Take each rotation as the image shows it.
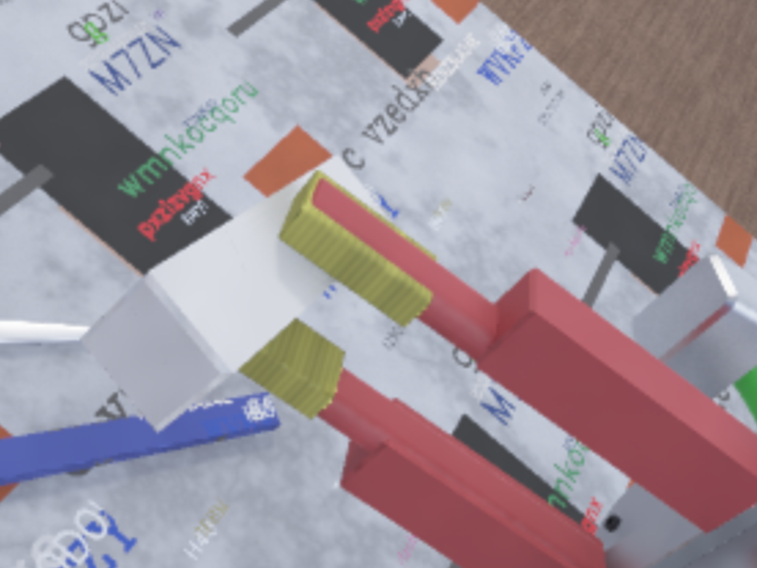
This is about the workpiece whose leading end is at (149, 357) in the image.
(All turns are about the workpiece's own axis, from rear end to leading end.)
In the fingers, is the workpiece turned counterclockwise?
No
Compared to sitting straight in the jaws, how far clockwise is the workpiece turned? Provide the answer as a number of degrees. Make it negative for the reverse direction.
8
